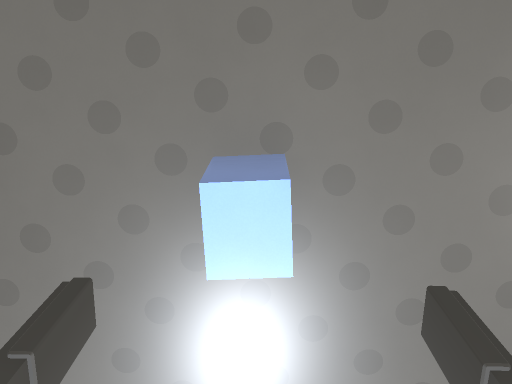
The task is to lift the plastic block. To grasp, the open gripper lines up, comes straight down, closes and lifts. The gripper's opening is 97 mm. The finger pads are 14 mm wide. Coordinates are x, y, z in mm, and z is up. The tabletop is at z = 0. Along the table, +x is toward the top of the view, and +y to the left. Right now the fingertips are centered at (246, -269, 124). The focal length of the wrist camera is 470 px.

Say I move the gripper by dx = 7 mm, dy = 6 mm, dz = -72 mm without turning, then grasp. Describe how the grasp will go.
It's held firmly, and lifts cleanly.

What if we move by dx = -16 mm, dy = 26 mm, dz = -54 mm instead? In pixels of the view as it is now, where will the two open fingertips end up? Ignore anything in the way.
(81, 273) and (314, 278)

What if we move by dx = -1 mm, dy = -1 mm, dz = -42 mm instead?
(135, 251) and (389, 257)

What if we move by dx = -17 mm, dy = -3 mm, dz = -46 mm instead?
(146, 284) and (389, 289)

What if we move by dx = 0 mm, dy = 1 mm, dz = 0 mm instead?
(91, 302) and (419, 310)

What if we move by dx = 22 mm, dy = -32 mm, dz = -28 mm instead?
(212, 205) and (497, 211)
